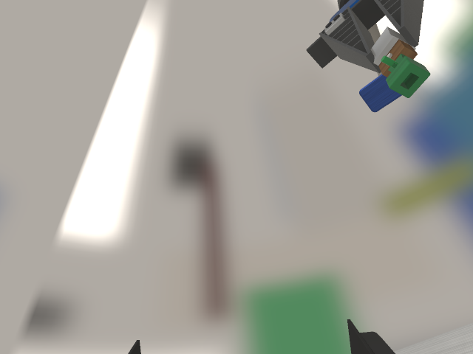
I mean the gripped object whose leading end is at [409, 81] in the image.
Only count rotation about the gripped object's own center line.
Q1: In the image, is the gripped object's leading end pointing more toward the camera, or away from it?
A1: toward
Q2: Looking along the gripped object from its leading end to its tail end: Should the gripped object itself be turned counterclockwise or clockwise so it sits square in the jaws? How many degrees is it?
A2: clockwise, 19°
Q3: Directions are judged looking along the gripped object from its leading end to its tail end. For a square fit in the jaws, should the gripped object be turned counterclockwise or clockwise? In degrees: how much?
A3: clockwise, 19°
